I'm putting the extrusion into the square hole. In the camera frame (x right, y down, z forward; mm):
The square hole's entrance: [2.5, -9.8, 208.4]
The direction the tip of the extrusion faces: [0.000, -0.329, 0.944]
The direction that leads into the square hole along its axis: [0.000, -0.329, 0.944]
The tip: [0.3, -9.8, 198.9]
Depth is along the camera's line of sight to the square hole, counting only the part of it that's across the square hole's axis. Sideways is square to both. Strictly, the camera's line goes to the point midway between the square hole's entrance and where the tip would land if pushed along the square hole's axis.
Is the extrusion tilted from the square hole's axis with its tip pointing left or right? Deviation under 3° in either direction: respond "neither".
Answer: neither

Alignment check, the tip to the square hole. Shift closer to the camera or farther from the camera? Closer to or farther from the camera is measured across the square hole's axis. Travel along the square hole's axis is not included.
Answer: Farther

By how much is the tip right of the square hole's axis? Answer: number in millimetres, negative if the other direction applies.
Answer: -2
